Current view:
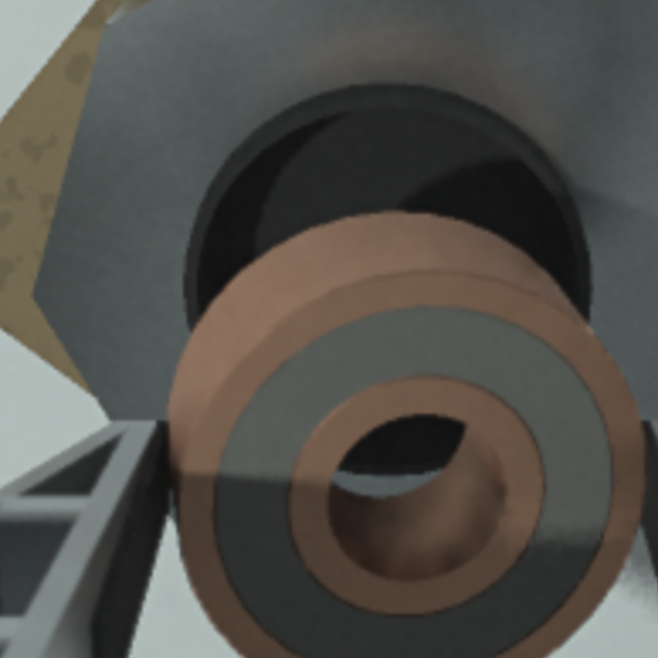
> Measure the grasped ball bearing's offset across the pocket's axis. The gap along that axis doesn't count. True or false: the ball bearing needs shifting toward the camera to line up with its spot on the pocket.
True

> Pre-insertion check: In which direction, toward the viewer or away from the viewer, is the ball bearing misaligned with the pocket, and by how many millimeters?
Away from the viewer, 2.7 mm

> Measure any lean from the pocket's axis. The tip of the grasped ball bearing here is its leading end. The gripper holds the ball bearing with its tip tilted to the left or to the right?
The tip is tilted to the left.

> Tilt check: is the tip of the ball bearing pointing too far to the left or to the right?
left
